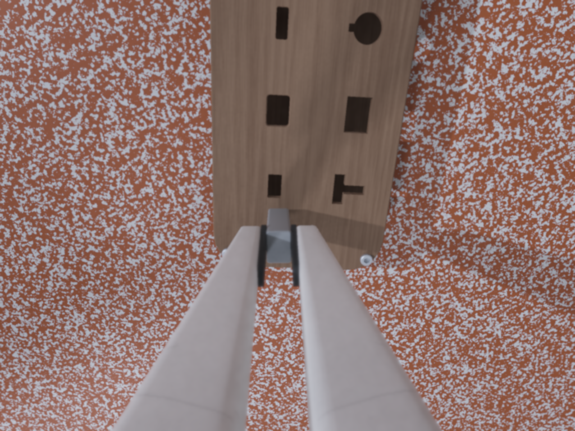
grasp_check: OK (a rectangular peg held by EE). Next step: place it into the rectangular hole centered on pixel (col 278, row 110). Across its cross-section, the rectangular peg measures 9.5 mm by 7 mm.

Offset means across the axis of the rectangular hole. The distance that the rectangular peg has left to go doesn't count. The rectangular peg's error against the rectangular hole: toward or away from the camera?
Away

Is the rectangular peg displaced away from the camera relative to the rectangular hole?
Yes

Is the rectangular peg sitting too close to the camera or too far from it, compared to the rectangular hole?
Too far

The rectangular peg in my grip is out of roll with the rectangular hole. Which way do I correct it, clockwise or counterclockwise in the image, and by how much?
Clockwise, by 4°.

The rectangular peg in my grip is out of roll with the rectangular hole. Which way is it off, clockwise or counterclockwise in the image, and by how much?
Counterclockwise, by 4°.

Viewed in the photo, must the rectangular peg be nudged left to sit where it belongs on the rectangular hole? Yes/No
Yes

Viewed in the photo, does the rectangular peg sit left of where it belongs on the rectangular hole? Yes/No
No

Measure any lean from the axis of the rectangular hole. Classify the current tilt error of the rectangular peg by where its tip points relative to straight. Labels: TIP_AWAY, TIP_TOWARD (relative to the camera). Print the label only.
TIP_AWAY

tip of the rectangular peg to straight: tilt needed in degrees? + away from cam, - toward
-8°
